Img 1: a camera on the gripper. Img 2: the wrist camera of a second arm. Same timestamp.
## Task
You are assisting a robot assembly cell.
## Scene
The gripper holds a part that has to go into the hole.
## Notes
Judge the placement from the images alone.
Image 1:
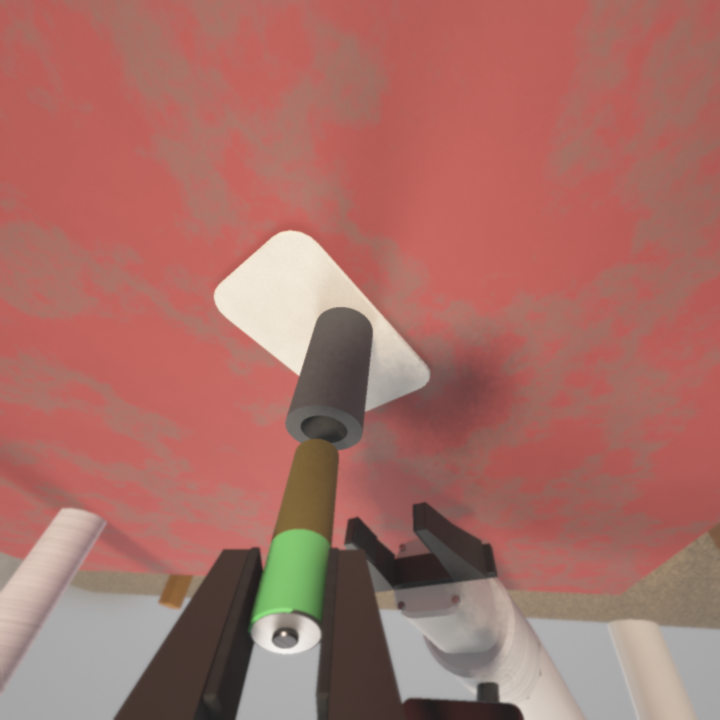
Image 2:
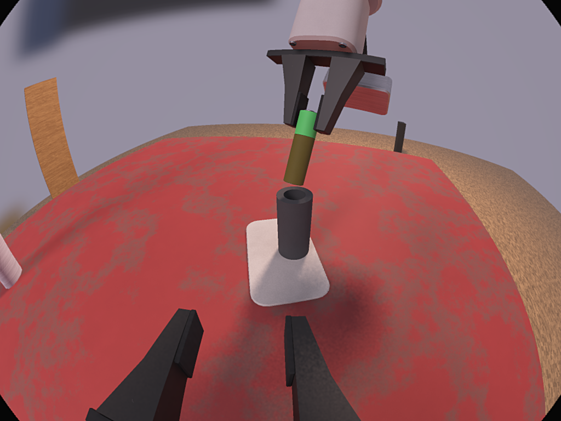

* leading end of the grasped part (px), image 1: [317, 456]
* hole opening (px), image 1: [323, 429]
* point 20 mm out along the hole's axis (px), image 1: [312, 486]
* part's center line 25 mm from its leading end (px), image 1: [305, 521]
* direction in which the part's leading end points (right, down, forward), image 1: [-0.02, -0.41, 0.91]
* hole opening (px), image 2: [294, 194]
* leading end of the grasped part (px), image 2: [293, 182]
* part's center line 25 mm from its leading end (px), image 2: [302, 147]
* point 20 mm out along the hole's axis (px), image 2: [294, 168]
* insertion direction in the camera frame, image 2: [0.02, 0.84, 0.54]
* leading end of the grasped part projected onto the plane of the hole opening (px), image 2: [293, 194]
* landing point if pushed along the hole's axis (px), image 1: [322, 431]
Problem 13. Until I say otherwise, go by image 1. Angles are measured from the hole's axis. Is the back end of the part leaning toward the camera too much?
Yes
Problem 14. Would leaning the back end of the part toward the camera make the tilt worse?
Yes
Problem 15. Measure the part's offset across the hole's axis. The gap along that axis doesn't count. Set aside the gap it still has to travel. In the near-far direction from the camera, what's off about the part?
It's too far from the camera.
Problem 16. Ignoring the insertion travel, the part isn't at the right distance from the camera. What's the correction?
Bring it closer to the camera.
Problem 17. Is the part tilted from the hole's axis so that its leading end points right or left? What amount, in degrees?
left, 1°
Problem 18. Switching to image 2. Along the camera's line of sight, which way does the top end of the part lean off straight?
Away from the camera
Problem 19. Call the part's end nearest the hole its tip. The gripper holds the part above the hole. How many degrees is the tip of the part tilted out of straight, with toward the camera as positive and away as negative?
+16°
